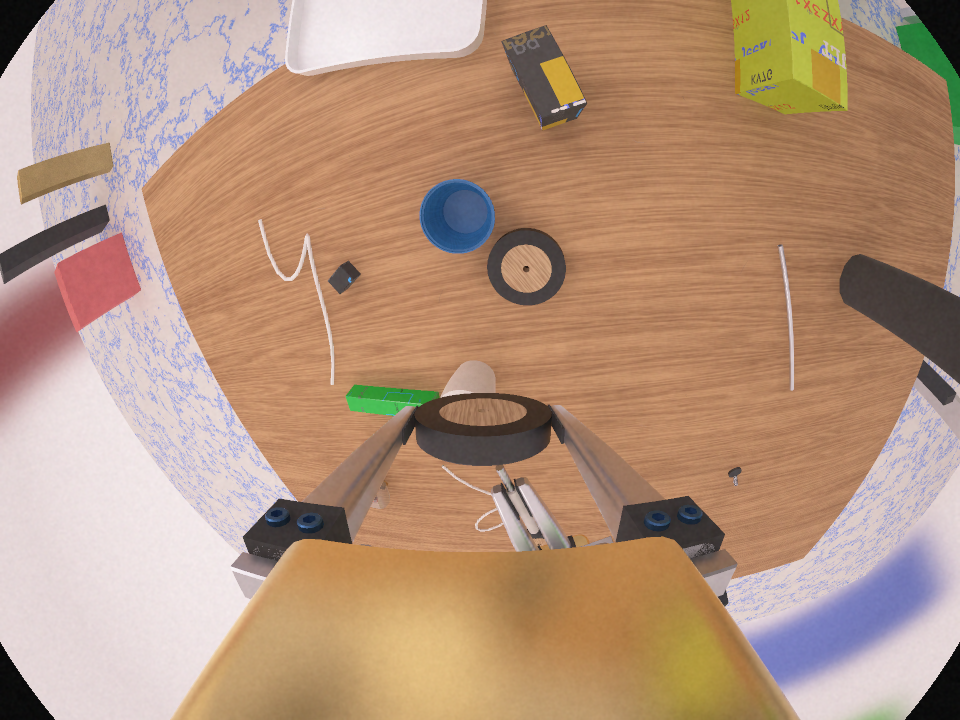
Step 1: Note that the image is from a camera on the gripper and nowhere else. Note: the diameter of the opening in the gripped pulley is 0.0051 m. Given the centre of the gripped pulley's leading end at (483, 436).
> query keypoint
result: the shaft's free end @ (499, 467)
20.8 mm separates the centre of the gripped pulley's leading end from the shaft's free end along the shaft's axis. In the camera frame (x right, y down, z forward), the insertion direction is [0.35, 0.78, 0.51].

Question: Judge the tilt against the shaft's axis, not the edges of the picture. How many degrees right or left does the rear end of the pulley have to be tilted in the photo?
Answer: 25° left.

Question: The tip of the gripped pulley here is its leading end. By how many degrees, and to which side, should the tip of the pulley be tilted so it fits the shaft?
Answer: 25° to the right

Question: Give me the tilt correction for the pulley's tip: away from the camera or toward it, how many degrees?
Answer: Away from the camera, 17°

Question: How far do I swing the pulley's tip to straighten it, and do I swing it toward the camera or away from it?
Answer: 17°, away from the camera
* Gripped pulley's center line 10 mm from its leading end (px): (483, 415)
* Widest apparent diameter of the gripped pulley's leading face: 134 px
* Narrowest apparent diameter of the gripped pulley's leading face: 52 px
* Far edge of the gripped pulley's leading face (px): (464, 416)
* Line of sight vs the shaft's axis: 42°
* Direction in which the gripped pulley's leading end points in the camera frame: [0.01, 0.99, 0.17]
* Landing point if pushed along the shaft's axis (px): (498, 464)
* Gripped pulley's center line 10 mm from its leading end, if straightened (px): (475, 421)
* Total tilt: 30°
